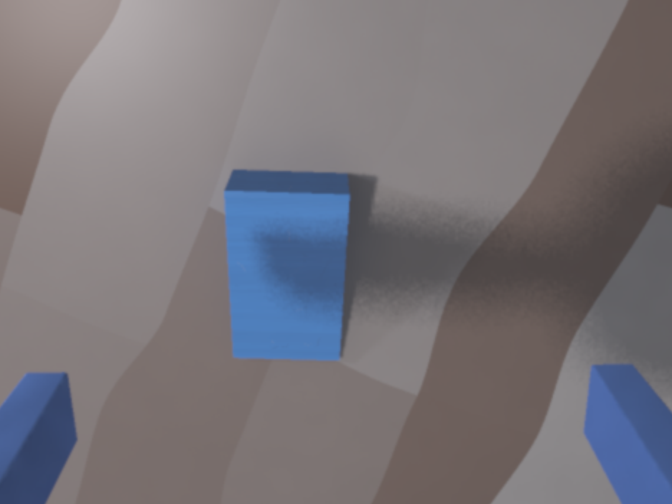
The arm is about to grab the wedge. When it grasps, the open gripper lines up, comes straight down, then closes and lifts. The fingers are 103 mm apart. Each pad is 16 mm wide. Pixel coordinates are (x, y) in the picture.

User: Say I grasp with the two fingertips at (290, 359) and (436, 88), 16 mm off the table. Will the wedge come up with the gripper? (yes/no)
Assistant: no
